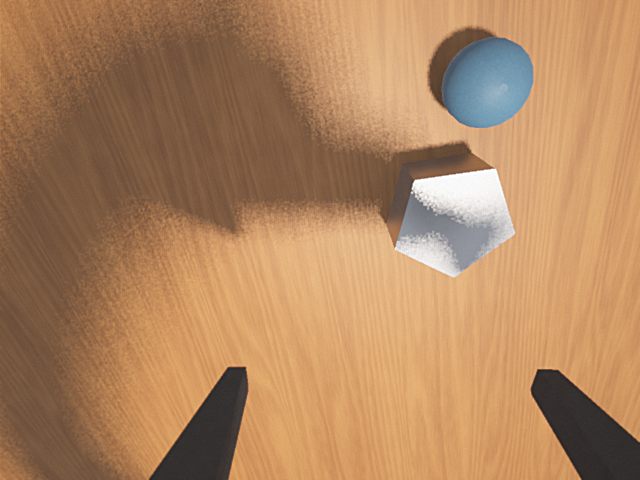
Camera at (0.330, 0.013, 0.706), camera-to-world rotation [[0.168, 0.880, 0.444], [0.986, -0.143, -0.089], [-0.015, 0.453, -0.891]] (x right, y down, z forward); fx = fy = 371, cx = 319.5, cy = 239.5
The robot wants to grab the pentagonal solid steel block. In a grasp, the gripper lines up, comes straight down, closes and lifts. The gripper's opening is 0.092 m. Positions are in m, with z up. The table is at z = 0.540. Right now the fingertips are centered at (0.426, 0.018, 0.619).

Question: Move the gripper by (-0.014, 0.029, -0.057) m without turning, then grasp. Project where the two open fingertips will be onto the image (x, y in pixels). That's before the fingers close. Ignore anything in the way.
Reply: (327, 245) and (539, 246)

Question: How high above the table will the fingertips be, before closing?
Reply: 0.023 m

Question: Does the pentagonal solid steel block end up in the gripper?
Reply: Yes
